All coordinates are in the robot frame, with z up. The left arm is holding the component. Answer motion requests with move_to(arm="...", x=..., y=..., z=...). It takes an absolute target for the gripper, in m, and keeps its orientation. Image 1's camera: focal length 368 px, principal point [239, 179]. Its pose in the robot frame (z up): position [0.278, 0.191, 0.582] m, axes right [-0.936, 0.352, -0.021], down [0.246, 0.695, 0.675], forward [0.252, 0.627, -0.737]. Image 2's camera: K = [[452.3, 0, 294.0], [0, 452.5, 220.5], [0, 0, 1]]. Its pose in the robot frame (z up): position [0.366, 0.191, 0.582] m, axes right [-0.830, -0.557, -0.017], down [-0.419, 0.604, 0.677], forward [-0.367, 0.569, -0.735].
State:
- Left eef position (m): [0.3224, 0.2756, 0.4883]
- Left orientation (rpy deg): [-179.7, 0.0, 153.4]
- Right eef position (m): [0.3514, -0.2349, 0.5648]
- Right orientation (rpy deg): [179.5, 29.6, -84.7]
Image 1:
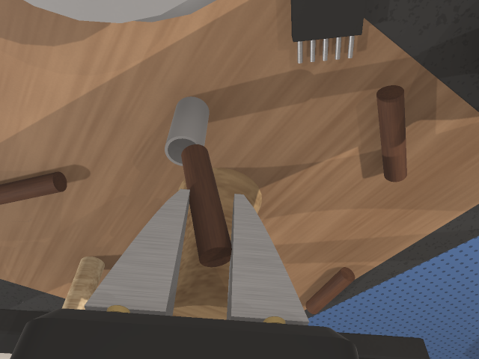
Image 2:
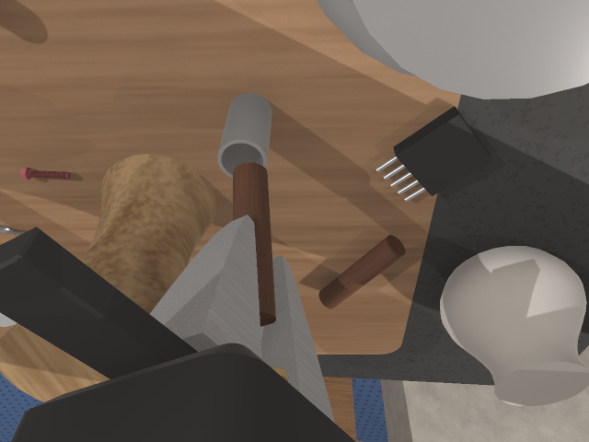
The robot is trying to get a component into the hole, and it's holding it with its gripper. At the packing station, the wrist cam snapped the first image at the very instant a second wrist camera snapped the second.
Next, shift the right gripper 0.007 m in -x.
move_to(arm="right", x=0.3444, y=-0.2349, z=0.5648)
